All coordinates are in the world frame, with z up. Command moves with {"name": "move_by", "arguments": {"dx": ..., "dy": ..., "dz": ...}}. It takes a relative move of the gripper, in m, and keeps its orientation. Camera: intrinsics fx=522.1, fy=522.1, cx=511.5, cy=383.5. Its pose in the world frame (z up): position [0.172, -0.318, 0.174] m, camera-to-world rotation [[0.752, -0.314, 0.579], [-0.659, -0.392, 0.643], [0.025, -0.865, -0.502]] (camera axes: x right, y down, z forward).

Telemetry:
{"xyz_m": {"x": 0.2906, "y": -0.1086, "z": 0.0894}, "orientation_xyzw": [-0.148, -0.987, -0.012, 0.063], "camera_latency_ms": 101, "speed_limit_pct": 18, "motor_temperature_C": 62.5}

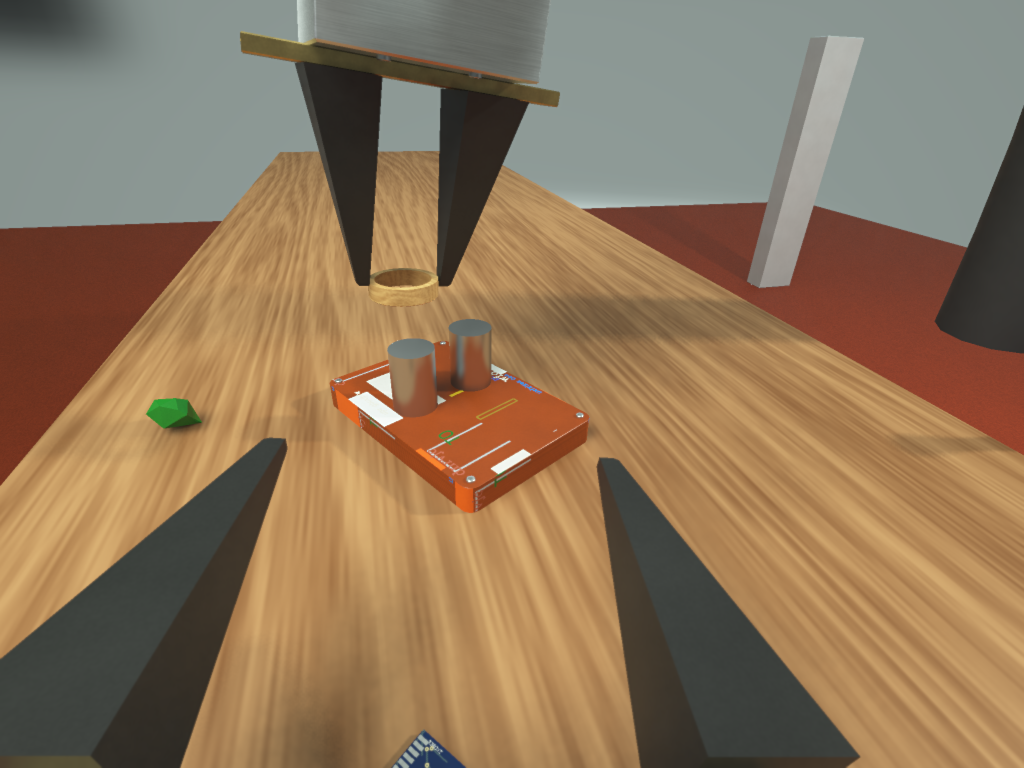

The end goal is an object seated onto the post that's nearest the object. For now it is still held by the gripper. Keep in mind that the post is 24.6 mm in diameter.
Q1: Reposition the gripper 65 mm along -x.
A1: {"name": "move_by", "arguments": {"dx": -0.0650, "dy": 0.0000, "dz": 0.0000}}
